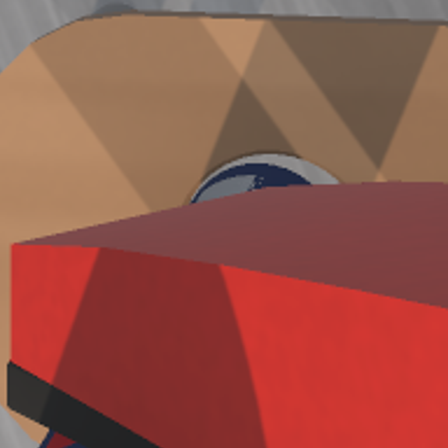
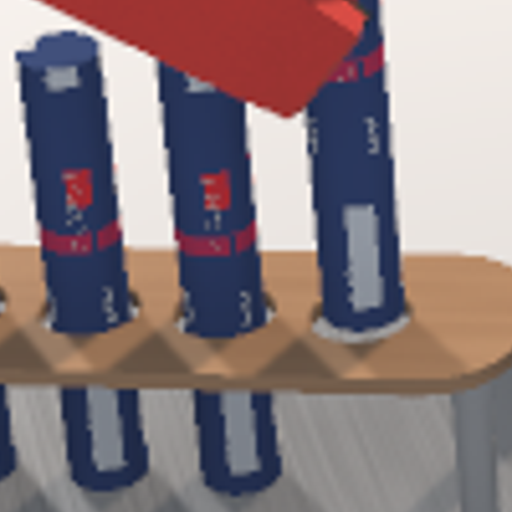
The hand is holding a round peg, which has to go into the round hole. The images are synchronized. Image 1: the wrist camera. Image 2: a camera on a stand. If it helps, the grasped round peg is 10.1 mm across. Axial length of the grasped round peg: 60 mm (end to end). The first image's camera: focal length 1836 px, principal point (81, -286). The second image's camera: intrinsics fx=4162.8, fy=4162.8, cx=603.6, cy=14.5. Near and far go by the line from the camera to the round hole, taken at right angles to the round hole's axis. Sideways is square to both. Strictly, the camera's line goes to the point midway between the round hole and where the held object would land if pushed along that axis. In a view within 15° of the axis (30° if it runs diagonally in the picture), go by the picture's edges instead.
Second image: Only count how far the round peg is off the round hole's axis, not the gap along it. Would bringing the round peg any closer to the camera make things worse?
Yes
